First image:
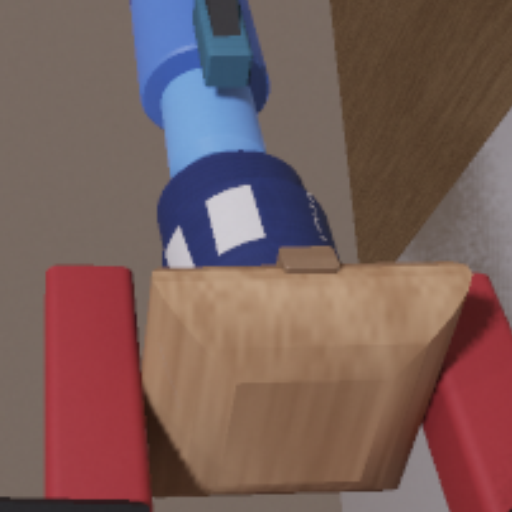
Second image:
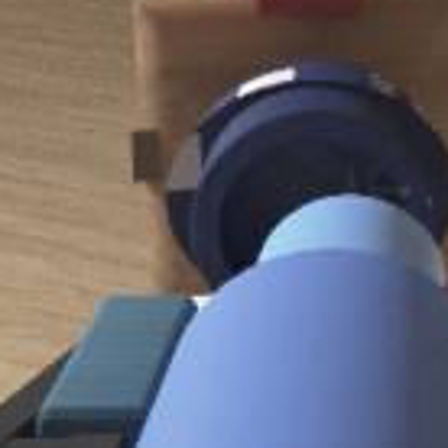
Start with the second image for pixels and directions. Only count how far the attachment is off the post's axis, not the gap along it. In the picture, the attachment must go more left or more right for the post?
More right

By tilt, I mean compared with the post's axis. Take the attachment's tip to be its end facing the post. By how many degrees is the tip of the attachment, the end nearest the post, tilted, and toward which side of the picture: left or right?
4° to the right

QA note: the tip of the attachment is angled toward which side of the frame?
Right

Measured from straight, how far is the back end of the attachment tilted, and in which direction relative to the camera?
4°, away from the camera

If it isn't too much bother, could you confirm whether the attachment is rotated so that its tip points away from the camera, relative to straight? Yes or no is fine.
No

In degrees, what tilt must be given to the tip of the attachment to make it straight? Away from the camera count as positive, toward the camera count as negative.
+4°
